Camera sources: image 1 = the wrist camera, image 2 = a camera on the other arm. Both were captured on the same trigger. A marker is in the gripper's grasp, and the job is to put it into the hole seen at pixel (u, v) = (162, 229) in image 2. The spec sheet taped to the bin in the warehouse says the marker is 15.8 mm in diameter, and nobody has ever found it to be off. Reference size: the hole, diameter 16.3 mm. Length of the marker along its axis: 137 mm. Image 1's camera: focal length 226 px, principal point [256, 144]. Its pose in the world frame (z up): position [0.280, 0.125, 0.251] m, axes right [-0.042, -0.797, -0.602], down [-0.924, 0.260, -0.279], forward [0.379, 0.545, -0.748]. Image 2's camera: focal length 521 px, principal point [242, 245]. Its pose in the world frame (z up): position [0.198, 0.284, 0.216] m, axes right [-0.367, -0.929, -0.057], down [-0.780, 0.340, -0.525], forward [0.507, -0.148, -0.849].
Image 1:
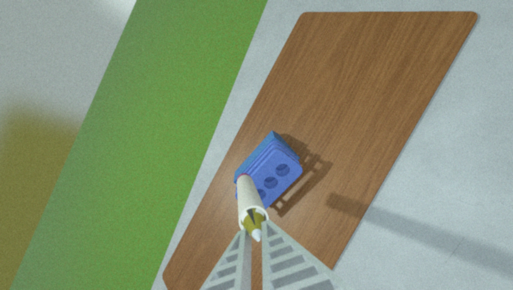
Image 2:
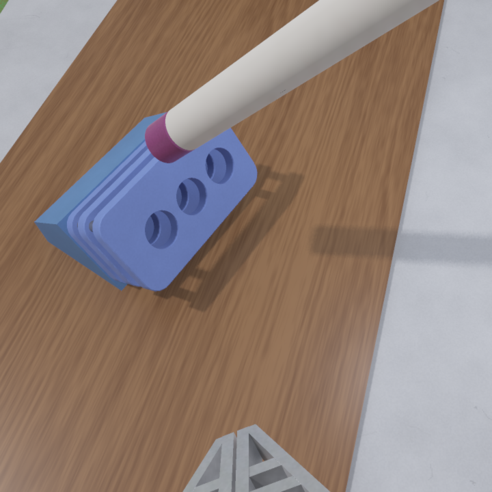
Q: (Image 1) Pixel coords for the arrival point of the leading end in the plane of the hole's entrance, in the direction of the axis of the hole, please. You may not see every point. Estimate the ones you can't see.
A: [244, 171]
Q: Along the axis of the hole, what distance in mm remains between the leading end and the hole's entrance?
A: 21 mm
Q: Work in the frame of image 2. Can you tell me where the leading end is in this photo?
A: [161, 143]
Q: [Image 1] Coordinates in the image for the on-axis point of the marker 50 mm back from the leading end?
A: [247, 191]
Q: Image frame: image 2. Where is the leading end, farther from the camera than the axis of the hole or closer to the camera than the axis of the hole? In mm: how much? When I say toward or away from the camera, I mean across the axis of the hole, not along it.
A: closer, 11 mm
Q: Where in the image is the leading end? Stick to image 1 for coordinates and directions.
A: [244, 180]
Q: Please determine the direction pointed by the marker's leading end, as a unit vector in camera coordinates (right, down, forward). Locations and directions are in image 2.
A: [-0.68, 0.25, 0.69]
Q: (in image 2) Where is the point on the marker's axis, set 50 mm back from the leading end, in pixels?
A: [256, 80]
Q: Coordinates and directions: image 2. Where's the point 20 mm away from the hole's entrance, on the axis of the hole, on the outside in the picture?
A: [188, 232]
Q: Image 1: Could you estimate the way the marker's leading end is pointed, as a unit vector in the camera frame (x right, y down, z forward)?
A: [-0.10, -0.03, 0.99]
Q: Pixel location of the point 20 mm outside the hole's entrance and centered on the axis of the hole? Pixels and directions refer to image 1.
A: [259, 205]
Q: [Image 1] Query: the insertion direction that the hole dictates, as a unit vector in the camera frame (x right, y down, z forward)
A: [-0.03, -0.35, 0.94]
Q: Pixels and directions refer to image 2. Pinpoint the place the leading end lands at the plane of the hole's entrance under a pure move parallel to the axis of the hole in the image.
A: [135, 148]
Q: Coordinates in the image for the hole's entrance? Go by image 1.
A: [259, 194]
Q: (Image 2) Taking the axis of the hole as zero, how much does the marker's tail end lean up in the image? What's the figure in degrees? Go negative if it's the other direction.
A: 17.6
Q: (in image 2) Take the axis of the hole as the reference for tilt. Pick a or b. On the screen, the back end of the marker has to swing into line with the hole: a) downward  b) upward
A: a
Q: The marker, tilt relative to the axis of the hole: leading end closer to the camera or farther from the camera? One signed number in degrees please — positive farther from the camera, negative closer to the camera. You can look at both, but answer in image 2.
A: -7.3
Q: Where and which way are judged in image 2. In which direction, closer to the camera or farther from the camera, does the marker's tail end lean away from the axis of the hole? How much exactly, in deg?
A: farther, 7.3°
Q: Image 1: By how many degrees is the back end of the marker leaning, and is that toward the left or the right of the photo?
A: 4.1°, toward the right.
